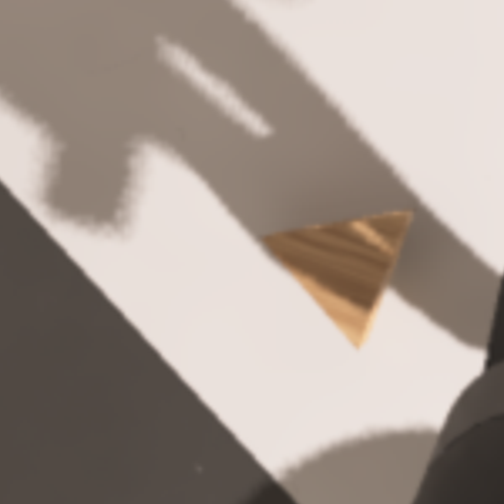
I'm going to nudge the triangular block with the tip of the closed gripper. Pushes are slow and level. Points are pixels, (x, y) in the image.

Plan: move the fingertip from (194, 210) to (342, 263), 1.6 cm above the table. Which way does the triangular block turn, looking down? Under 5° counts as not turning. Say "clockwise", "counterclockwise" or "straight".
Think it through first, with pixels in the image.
In the image, it goes mostly right.
The center of mass is at (347, 263).
The push's line passes through the center of mass.
Pushing right, through the center of mass, slides it with almost no turn.
Answer: straight
